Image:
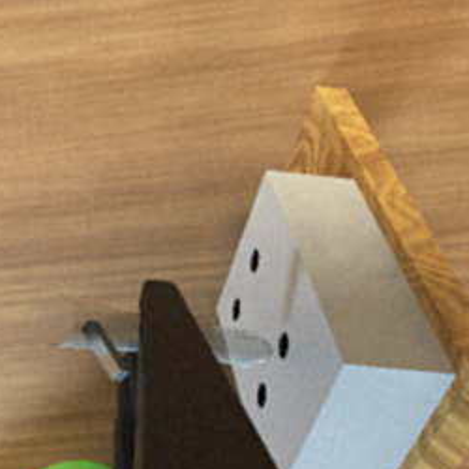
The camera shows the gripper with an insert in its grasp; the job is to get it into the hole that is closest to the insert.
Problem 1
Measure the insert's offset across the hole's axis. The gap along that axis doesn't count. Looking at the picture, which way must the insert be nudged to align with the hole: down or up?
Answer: Up

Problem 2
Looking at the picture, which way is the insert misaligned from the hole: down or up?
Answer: Down

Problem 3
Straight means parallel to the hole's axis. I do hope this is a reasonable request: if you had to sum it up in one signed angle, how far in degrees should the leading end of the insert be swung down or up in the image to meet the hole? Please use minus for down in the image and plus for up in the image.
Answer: +2°

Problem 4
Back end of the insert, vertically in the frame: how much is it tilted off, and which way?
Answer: 2°, up

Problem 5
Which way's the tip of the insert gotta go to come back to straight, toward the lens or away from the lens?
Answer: Toward

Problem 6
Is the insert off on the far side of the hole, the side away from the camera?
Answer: Yes

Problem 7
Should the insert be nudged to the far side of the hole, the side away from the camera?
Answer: No
